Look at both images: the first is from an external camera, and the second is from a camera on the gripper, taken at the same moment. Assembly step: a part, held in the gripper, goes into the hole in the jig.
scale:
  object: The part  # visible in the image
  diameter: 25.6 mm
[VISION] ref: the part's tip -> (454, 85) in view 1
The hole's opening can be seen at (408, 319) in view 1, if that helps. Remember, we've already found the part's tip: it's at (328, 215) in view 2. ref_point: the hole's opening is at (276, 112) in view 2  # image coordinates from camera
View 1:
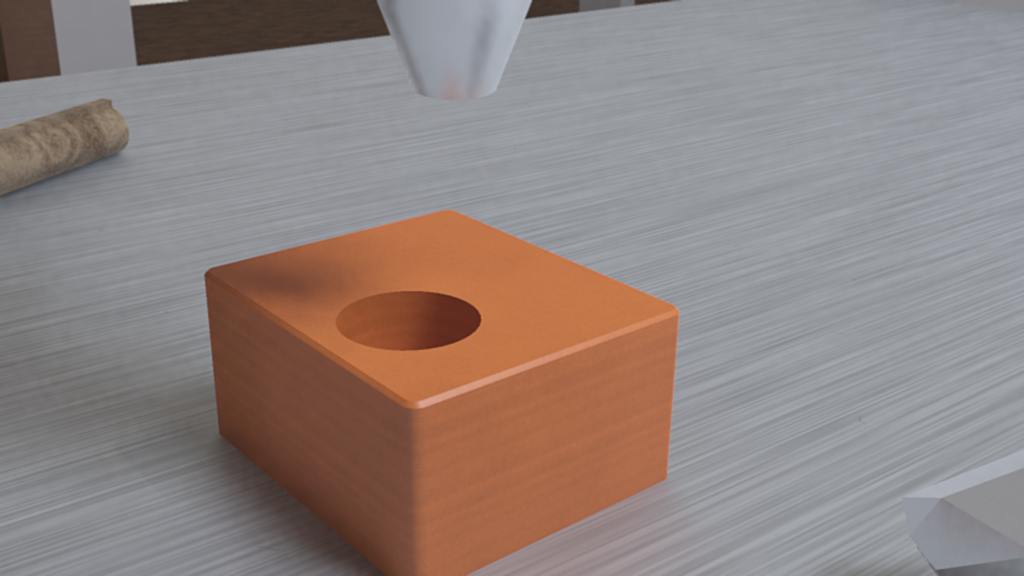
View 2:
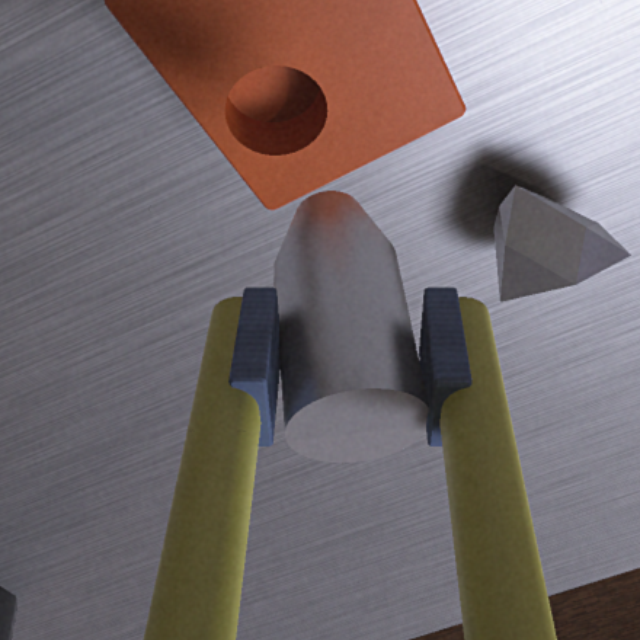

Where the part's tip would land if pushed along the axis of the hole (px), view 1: (455, 316)

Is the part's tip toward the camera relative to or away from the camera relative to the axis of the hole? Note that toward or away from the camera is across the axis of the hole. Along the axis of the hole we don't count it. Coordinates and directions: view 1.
Away

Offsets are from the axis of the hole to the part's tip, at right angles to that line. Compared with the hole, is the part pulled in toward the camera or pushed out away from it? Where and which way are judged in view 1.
Pushed out
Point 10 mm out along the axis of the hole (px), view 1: (407, 268)
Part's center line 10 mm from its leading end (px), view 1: (454, 27)
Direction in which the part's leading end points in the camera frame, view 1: [-0.02, 0.88, 0.48]

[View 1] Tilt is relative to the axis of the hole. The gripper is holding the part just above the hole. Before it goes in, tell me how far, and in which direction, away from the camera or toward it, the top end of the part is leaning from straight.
6 degrees, toward the camera

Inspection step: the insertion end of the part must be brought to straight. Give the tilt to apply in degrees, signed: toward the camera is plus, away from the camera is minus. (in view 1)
6°
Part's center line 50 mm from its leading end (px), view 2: (356, 415)
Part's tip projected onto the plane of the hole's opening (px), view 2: (309, 111)
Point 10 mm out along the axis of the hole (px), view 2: (279, 133)
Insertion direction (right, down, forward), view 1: [-0.01, 0.92, 0.39]

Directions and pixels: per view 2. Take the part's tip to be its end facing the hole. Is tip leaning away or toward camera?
toward

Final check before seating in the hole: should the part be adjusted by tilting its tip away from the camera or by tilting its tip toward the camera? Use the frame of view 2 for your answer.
It should be adjusted by tilting its tip 6° away from the camera.
